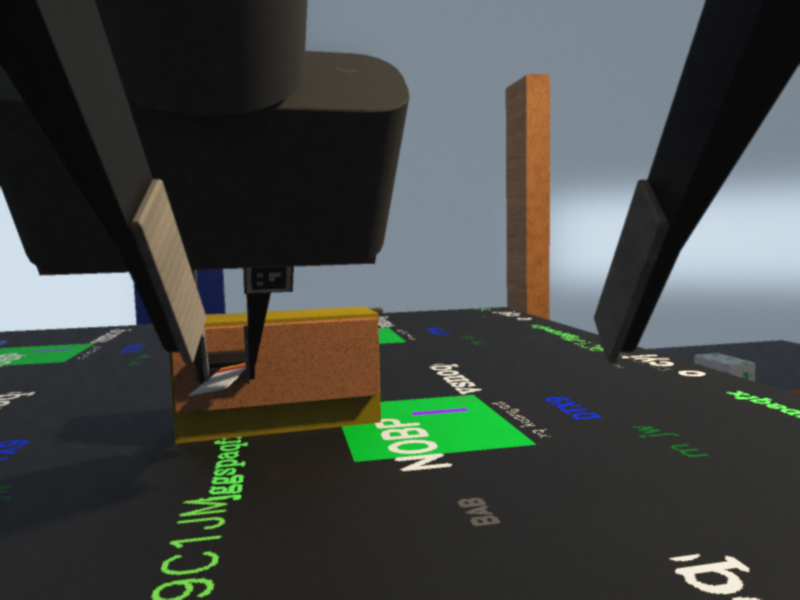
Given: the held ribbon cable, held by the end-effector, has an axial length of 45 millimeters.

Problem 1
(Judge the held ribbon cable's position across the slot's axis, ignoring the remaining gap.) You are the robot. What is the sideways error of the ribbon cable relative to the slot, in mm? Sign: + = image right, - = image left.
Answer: +5.2 mm
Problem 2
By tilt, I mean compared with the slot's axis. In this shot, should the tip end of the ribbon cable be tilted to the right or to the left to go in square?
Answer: It should be tilted to the left.
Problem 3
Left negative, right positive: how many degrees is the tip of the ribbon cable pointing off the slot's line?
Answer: 15°
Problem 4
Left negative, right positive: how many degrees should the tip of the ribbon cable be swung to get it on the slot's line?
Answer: -15°
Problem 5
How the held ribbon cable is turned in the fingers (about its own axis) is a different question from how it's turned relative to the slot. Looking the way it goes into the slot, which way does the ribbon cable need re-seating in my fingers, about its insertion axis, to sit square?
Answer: Clockwise
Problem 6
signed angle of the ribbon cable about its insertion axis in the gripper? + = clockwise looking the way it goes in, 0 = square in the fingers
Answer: -11°
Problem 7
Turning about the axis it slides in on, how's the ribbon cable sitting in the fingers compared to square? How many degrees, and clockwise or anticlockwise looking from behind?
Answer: 11 degrees anticlockwise
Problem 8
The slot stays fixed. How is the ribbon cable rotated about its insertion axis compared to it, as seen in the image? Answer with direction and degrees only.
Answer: counterclockwise 11 degrees
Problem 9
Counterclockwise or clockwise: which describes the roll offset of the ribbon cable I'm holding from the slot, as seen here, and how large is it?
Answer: Counterclockwise, 11°.
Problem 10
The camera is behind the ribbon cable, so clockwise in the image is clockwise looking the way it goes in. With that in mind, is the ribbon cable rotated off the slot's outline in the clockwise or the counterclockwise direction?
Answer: It's rotated off in the counterclockwise direction.
